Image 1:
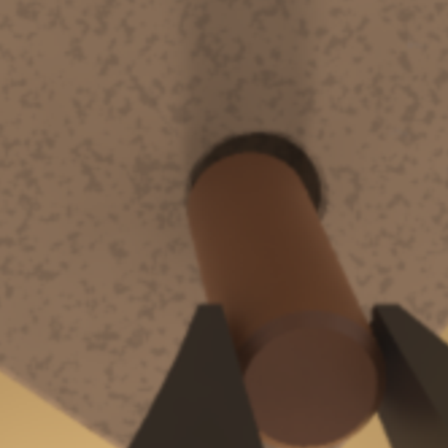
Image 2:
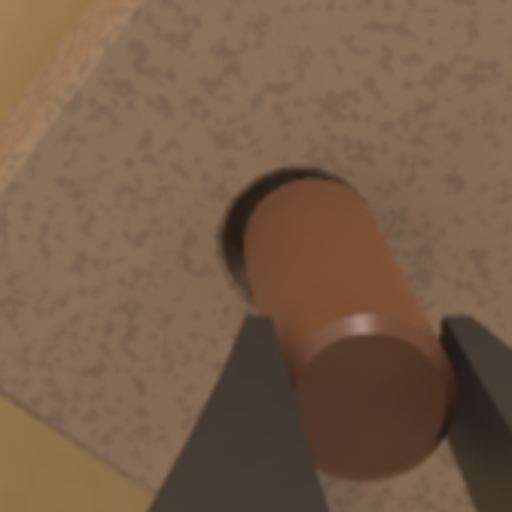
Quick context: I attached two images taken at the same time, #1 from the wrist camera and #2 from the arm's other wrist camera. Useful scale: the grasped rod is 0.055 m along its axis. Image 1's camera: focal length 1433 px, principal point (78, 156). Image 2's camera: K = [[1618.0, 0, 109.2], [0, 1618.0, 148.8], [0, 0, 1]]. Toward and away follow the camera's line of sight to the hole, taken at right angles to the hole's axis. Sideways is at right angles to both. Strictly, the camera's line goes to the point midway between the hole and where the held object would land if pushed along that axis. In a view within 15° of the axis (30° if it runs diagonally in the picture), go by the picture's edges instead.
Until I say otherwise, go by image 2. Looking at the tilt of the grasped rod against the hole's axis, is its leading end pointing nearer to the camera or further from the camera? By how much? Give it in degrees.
2° further
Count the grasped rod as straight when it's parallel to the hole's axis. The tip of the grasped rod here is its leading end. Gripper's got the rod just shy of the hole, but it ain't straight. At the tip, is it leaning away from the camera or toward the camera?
Away
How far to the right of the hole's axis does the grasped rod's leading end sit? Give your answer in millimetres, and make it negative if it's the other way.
+2
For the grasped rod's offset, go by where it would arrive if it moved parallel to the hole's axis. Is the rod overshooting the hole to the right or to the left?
right
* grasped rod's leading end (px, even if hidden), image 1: (246, 206)
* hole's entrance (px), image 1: (256, 197)
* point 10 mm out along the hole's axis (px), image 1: (264, 220)
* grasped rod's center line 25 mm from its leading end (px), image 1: (270, 275)
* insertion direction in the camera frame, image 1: [0.00, -0.30, 0.96]
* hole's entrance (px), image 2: (296, 243)
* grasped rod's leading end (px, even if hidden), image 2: (310, 241)
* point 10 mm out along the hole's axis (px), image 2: (304, 268)
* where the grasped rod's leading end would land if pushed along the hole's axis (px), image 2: (309, 237)
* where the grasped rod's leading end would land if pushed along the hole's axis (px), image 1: (245, 202)
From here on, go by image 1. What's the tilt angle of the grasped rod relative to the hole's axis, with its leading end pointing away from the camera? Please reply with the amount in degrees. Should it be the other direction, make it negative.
-2
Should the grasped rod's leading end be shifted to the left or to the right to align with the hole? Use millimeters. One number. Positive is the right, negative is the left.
+2
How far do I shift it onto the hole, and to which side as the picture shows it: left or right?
2 mm to the right
